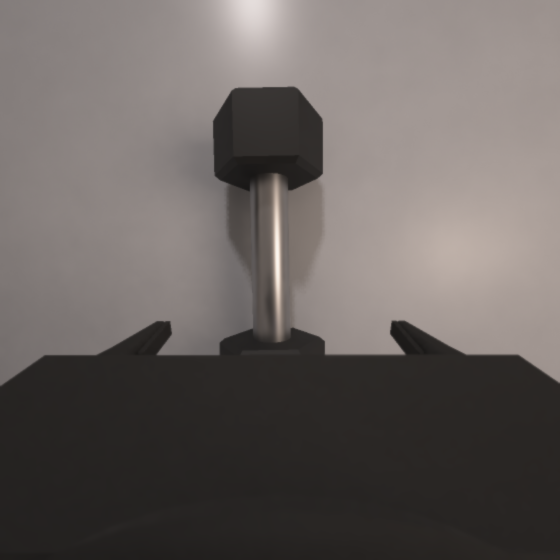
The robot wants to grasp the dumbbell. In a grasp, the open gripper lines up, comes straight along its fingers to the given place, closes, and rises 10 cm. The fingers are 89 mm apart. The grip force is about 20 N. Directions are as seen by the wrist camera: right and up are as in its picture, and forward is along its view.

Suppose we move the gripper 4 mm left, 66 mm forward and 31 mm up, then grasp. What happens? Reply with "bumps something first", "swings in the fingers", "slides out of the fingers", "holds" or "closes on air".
holds

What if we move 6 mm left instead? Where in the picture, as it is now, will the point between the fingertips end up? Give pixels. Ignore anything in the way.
[265, 327]

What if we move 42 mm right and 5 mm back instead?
[388, 328]

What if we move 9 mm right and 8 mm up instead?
[303, 307]

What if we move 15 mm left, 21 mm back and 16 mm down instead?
[236, 386]

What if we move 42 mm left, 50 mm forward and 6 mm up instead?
[209, 301]

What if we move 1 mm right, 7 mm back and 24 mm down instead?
[282, 393]

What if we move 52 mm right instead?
[408, 327]

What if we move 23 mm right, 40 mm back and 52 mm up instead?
[370, 152]
